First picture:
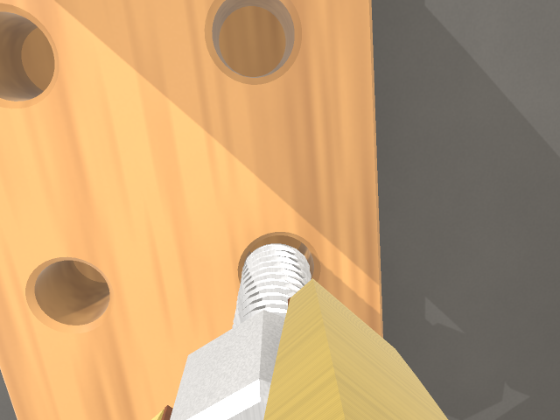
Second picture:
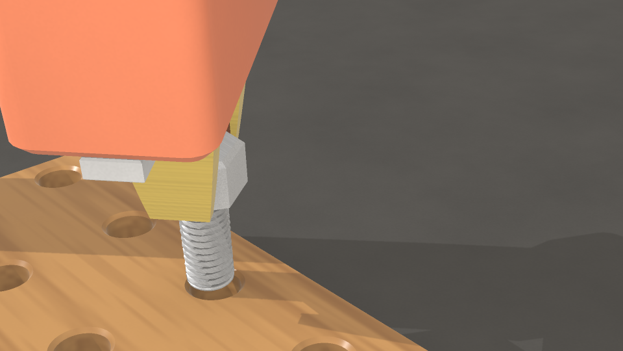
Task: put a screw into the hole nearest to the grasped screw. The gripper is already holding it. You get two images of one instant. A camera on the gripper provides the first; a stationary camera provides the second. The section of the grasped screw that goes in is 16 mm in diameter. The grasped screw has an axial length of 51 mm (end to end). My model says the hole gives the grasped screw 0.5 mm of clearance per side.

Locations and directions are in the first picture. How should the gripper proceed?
Tilt the screw's back end 5° right and 5° to the near side, pivoting on its tip. Shift the screw 1 mm right and 1 mm to the far side. Then guide it straight in.

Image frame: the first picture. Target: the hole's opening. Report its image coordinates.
(279, 270)

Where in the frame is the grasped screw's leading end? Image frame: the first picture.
(276, 272)

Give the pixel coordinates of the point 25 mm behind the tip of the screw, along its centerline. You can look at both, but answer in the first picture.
(274, 343)

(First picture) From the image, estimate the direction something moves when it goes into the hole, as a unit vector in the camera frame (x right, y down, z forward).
[-0.08, -0.29, 0.95]

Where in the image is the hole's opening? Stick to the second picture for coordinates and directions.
(215, 282)

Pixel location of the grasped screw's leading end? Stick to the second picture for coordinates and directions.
(210, 276)

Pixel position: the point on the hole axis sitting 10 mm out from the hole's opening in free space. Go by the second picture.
(212, 256)

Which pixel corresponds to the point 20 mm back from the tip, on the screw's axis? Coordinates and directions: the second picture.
(205, 227)

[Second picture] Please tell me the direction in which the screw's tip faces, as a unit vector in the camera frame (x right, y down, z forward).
[0.02, 0.82, 0.57]

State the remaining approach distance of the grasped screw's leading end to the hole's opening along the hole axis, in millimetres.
3 mm

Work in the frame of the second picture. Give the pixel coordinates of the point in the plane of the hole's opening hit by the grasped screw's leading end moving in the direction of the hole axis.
(211, 282)

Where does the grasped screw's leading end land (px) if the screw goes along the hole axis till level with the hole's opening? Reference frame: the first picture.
(275, 267)

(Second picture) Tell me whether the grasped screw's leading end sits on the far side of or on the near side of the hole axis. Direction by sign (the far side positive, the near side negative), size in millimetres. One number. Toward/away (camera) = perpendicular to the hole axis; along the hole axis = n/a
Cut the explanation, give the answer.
0

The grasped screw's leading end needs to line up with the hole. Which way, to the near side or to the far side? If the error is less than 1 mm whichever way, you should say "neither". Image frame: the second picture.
neither
